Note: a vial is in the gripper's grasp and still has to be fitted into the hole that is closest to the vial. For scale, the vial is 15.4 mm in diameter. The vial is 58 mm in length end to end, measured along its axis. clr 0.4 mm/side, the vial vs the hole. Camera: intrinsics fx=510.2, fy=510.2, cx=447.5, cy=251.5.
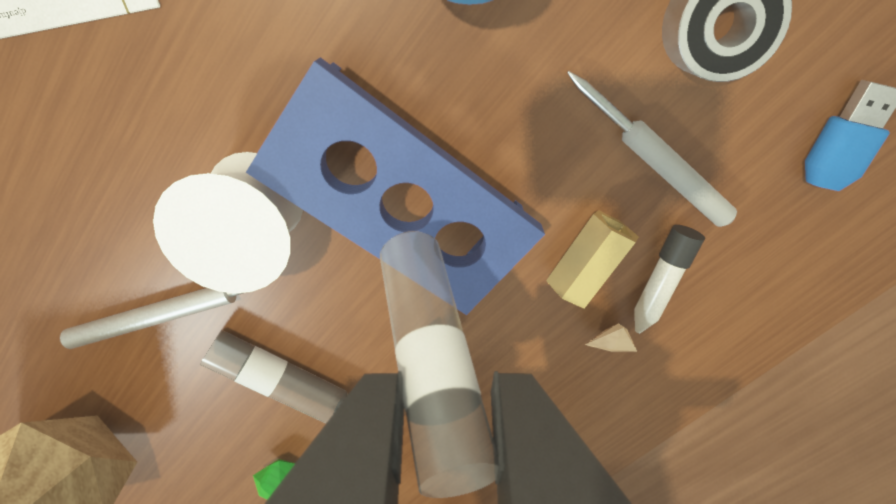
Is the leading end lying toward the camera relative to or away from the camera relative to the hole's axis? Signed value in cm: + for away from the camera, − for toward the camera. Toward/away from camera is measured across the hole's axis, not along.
0.01
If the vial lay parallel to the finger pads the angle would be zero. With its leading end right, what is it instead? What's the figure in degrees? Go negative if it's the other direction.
-12.1
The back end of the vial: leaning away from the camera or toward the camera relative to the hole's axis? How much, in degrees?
16.3° away
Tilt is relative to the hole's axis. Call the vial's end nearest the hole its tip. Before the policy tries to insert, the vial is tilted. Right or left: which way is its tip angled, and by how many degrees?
Left, 15.1 degrees
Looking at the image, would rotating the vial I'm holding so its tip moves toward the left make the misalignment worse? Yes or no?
Yes
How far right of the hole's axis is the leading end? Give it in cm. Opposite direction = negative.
0.26
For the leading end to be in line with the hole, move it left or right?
Left
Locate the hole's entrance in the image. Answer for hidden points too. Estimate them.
(406, 208)
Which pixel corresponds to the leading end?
(409, 250)
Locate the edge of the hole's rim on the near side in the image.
(410, 182)
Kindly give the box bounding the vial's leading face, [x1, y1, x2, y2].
[382, 231, 435, 268]
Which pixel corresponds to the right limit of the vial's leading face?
(435, 249)
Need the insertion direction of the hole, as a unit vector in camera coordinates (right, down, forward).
[0.00, -0.48, 0.88]
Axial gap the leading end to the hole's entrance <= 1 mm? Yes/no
No
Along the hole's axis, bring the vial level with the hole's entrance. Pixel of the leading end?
(415, 209)
